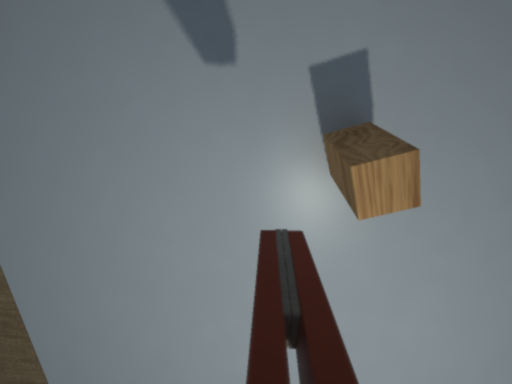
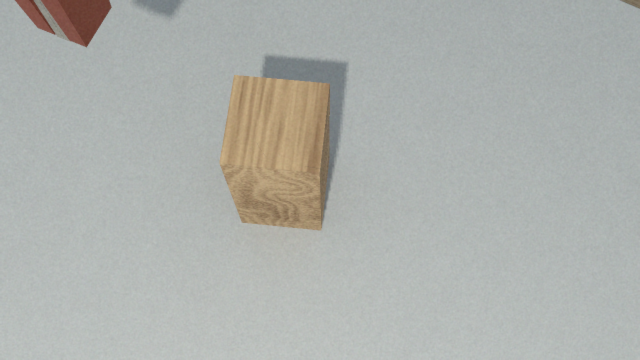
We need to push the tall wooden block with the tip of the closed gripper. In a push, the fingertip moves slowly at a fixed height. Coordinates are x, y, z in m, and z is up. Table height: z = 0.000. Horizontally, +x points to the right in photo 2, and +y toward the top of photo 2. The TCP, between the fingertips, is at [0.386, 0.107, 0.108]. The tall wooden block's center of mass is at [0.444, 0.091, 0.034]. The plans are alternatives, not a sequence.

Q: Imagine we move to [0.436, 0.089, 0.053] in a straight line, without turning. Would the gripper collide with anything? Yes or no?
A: Yes

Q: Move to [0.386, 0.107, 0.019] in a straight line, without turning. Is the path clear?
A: Yes

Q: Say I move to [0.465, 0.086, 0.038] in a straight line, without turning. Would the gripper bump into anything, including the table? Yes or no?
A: Yes

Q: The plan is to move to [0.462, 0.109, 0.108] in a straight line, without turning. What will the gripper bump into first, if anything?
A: Nothing

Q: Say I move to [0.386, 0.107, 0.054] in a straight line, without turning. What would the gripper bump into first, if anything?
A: Nothing
